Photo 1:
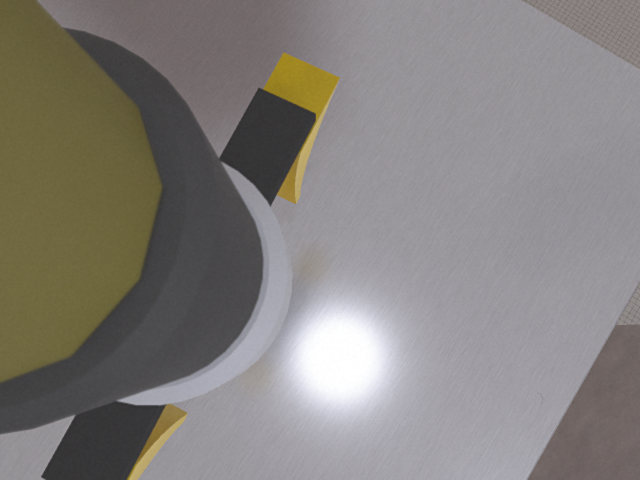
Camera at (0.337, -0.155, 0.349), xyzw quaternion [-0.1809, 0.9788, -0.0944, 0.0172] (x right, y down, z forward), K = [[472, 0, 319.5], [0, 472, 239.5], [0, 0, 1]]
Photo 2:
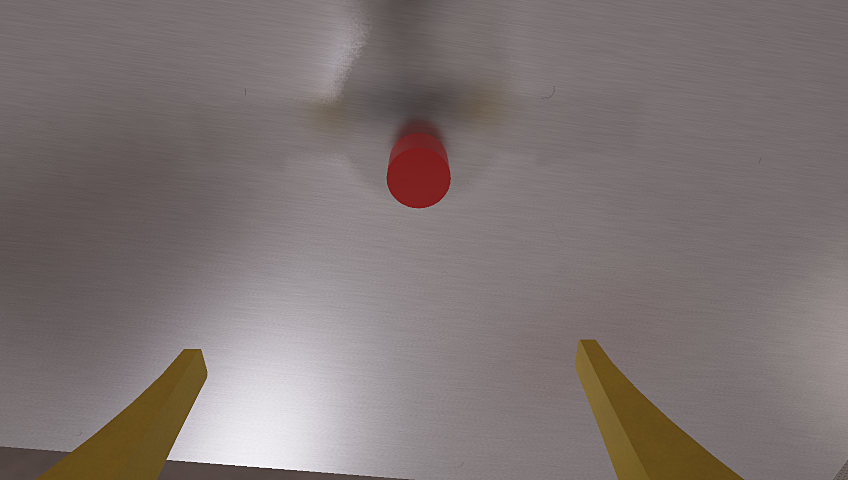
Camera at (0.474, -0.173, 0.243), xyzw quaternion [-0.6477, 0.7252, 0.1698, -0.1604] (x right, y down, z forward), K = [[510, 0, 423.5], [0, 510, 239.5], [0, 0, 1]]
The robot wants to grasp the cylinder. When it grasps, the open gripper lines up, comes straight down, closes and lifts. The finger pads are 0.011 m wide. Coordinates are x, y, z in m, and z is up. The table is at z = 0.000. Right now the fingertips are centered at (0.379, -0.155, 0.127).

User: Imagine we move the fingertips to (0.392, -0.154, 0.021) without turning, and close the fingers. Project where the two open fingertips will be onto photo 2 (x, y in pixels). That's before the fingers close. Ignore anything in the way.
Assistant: (279, 186) and (511, 181)

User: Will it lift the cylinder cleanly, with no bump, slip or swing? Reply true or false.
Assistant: true

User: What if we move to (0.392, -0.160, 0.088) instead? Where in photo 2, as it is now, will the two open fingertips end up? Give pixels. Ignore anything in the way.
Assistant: (250, 254) and (561, 246)

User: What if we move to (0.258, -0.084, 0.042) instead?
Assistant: (203, 441) and (398, 437)

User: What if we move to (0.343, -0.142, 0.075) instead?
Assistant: (247, 348) and (507, 341)

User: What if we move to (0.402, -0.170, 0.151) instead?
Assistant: (201, 346) and (679, 335)
